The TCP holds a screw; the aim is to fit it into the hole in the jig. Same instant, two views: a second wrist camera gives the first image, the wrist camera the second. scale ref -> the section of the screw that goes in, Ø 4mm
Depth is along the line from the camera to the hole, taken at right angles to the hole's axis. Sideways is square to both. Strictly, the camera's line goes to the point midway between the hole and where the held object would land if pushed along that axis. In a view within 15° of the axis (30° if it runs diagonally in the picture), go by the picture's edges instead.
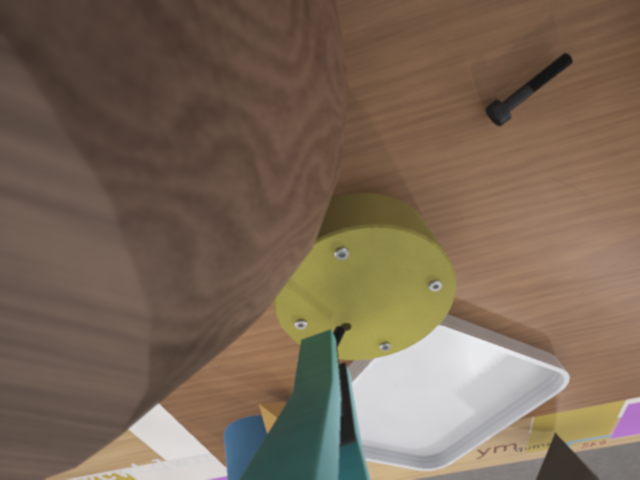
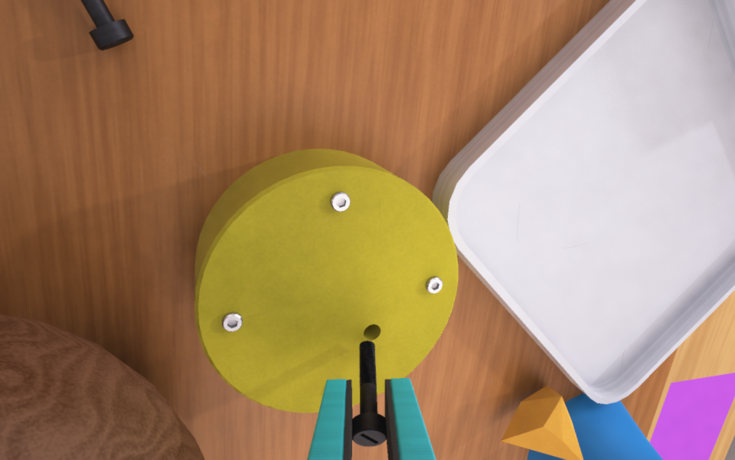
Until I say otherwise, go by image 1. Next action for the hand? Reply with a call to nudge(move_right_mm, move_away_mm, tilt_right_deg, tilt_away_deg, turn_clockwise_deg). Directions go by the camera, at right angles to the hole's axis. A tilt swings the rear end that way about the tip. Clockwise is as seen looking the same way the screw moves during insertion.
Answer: nudge(2.2, 1.8, 23, 13, 0)
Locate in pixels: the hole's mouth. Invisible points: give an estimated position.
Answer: (345, 327)
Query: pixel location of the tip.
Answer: (340, 329)
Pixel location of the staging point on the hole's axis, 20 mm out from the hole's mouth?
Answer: (352, 374)
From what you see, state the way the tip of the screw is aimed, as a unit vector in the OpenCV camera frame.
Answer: [0.35, -0.38, 0.85]
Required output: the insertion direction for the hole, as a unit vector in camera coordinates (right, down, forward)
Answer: [-0.06, -0.55, 0.83]
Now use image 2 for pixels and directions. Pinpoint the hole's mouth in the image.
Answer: (372, 332)
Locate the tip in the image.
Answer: (367, 345)
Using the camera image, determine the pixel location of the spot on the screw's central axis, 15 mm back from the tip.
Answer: (368, 399)
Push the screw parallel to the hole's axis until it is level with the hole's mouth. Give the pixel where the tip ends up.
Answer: (363, 339)
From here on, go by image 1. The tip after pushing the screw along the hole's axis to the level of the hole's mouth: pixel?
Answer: (339, 324)
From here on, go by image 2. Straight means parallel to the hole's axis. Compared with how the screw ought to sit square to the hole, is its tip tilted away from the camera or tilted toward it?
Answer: Toward it
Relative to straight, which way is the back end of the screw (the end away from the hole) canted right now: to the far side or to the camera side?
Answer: Far side
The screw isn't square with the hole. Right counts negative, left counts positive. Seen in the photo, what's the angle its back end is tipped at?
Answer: 23.7°
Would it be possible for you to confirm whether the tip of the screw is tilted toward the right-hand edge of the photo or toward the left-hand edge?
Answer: It is tilted toward the right-hand edge.
